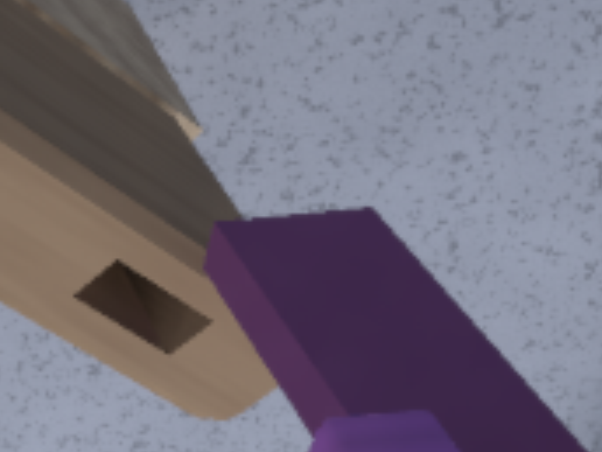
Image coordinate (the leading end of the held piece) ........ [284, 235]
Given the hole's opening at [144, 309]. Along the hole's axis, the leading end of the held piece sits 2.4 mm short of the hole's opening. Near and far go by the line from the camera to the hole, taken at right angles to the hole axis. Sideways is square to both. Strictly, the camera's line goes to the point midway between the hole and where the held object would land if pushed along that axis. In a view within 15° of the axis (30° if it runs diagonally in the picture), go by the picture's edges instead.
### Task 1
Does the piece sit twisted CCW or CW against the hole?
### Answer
It sits twisted 40.5° CCW.

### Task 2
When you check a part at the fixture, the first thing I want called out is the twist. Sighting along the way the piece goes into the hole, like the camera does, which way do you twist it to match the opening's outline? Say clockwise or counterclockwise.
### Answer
clockwise

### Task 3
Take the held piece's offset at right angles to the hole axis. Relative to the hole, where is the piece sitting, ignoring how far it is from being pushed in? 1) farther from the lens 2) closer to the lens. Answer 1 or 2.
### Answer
2
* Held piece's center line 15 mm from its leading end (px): [360, 336]
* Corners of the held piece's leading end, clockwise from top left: [215, 222], [364, 208], [350, 248], [205, 261]
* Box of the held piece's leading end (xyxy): [205, 208, 364, 261]
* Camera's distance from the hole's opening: 14.1 cm
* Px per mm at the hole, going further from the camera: 6.3
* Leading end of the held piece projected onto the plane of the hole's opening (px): [273, 220]
